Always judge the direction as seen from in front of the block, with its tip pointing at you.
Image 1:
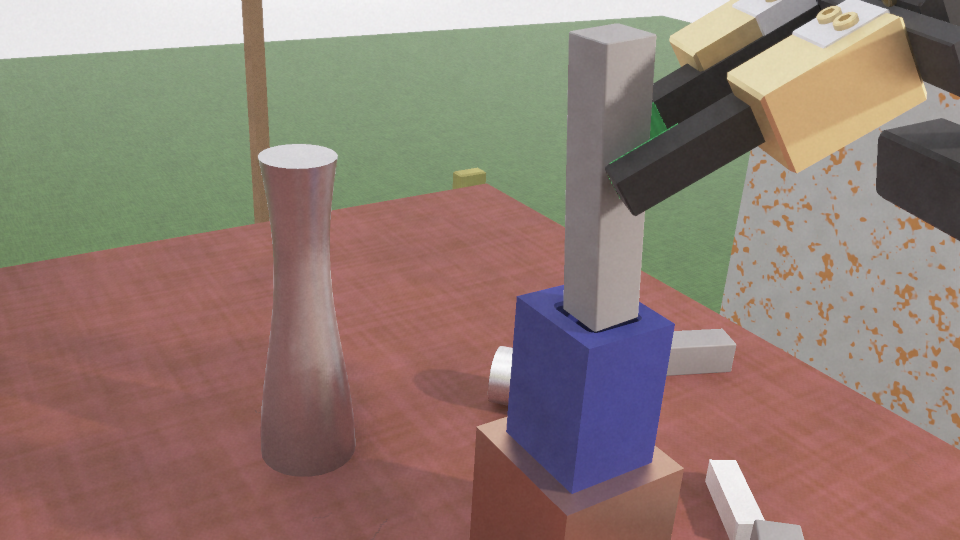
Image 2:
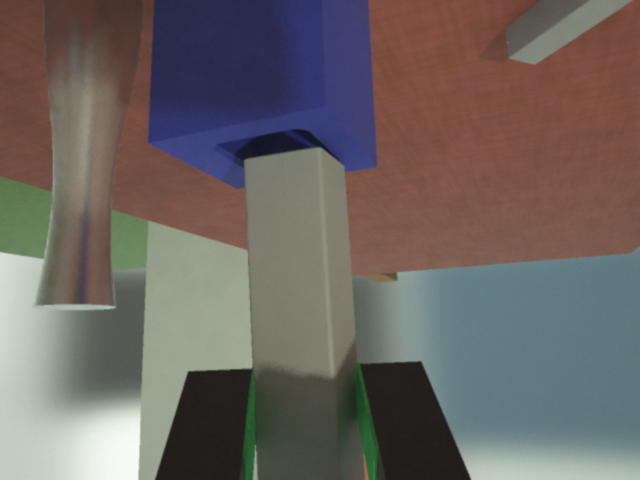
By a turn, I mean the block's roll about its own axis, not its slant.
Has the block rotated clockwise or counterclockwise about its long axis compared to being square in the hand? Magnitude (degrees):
Clockwise, 22.3°
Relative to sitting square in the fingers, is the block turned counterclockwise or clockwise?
Clockwise
